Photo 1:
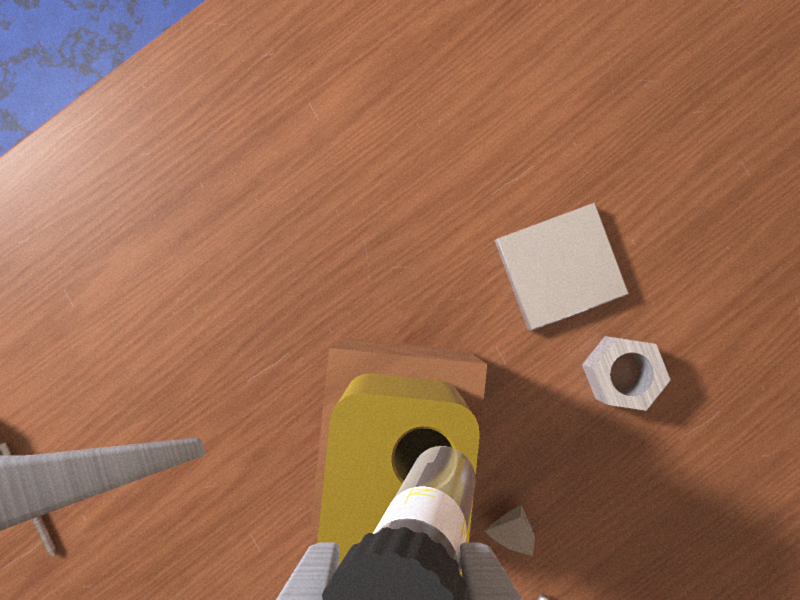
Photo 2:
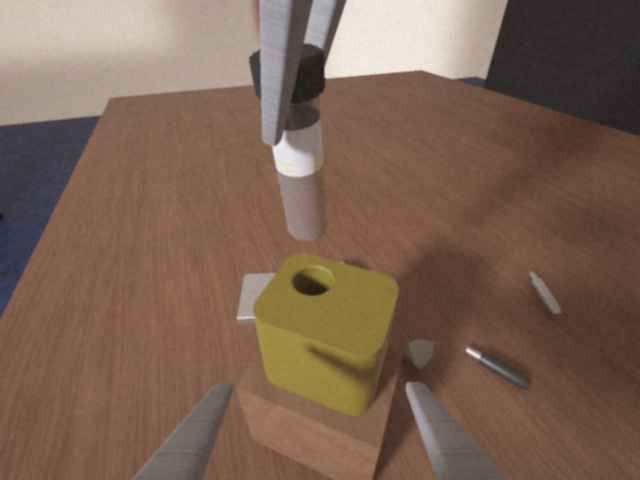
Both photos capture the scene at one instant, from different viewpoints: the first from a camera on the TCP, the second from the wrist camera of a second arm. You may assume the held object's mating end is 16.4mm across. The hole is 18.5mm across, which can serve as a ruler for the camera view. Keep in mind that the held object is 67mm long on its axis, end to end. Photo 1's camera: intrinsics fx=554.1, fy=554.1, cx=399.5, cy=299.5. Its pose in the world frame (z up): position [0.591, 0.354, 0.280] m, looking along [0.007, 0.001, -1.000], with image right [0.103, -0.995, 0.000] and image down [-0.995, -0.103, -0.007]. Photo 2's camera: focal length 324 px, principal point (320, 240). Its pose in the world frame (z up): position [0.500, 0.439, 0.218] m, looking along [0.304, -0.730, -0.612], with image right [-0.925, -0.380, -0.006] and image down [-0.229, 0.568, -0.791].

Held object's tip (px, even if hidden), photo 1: (443, 476)
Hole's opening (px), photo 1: (424, 459)
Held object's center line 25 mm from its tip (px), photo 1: (430, 512)
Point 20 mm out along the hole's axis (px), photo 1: (427, 480)
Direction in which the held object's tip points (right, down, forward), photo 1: [0.19, 0.01, 0.98]
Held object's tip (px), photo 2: (307, 227)
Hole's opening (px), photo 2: (312, 279)
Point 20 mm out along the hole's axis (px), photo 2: (311, 246)
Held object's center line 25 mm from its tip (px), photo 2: (302, 180)
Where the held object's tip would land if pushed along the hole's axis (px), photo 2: (309, 273)
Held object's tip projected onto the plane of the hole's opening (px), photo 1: (437, 449)
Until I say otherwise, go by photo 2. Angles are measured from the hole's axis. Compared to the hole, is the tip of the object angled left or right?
Right.
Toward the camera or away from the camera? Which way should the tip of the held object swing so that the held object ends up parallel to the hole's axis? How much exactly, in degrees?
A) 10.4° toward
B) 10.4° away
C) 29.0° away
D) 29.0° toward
A
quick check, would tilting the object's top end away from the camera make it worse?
no
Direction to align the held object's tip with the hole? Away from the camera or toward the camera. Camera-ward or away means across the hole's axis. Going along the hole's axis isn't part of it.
Toward
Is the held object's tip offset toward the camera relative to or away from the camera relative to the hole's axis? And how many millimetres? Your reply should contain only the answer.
Away, 4.5 mm
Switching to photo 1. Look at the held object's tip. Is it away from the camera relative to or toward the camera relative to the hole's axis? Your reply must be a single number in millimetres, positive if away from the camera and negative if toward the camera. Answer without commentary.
-2.0
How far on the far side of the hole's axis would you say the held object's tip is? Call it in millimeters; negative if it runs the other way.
-2.0
